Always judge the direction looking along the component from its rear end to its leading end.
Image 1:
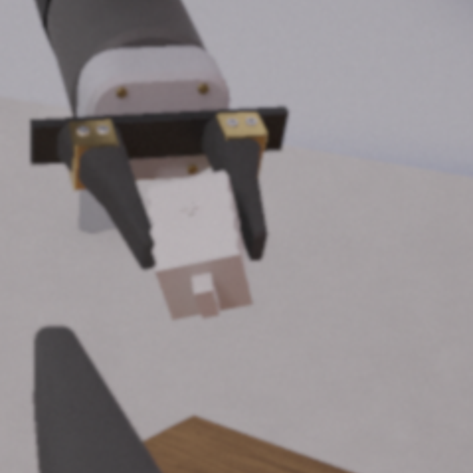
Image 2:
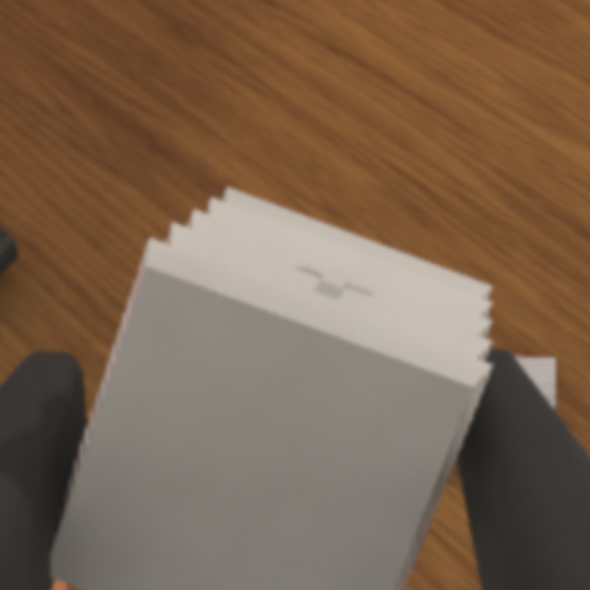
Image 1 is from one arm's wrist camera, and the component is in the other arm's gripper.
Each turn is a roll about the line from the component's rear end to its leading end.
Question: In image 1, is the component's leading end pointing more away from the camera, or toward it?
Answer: toward
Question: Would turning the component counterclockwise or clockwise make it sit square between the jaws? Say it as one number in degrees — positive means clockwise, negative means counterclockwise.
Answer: -20
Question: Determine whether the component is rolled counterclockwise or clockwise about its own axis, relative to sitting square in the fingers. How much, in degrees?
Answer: clockwise, 20°
